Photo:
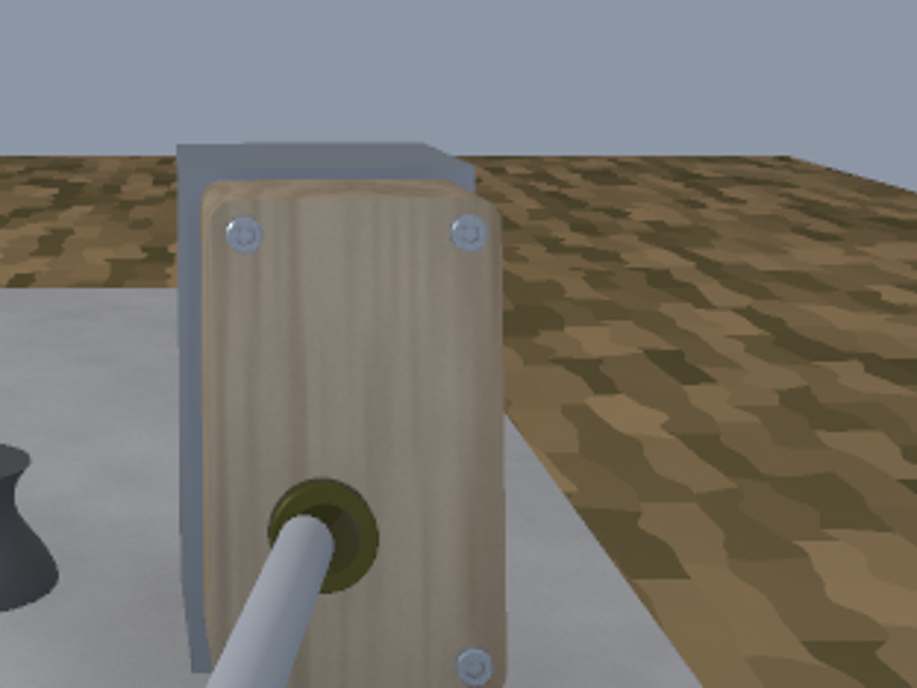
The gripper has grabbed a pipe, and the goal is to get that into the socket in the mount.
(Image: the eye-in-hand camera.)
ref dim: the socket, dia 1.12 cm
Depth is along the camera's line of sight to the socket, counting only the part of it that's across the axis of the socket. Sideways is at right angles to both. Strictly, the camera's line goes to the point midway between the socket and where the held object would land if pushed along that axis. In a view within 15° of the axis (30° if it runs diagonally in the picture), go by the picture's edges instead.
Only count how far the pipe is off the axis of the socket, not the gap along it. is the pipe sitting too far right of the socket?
no
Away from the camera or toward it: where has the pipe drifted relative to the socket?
Toward it
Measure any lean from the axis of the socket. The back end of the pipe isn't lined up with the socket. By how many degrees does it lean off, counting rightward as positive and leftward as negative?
-13°
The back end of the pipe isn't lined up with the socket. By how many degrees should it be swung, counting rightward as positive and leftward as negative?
+13°
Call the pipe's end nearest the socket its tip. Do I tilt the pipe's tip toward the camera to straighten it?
Yes.
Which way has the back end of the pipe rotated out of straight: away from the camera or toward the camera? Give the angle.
Toward the camera, 7°
